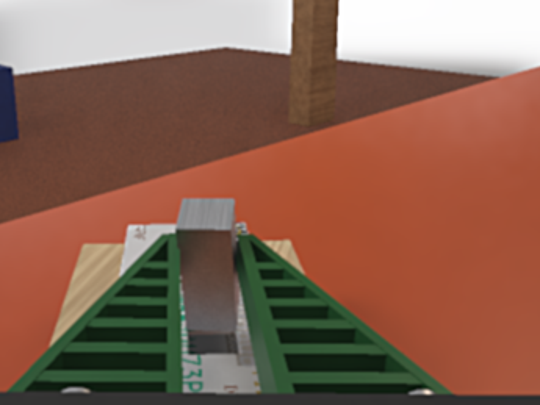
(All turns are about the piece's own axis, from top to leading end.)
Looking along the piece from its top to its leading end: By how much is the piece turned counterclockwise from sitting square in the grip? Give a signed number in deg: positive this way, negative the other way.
-9
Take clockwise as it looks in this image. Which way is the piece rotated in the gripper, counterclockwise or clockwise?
clockwise
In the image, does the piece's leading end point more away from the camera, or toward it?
away
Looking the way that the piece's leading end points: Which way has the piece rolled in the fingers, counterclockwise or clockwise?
clockwise
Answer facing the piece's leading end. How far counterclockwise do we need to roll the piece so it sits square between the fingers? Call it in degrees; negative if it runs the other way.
-9
